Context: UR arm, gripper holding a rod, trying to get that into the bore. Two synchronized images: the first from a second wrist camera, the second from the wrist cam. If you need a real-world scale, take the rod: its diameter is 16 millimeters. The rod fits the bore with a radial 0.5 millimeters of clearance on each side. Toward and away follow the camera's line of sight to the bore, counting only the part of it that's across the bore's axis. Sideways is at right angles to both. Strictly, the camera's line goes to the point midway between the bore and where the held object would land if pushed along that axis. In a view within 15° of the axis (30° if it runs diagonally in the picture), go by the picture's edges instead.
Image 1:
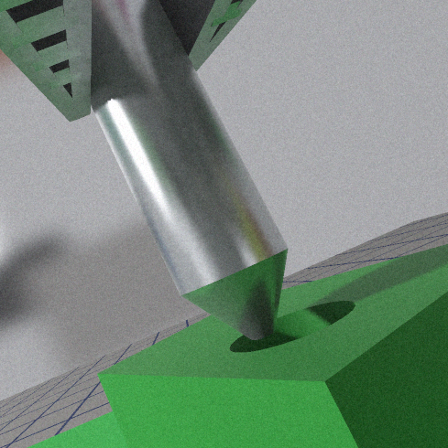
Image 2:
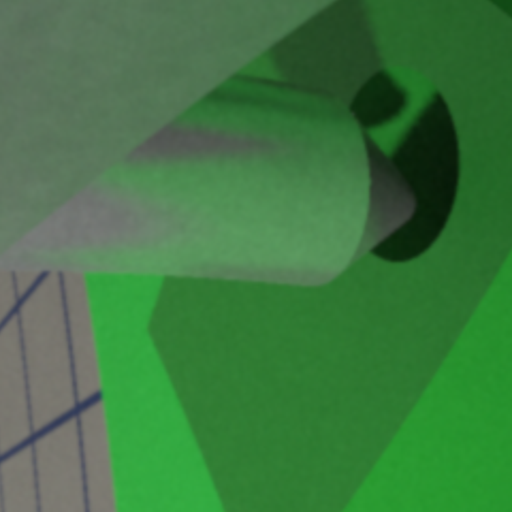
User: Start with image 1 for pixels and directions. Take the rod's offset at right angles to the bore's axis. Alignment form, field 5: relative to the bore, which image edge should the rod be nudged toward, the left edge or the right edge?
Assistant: Right edge
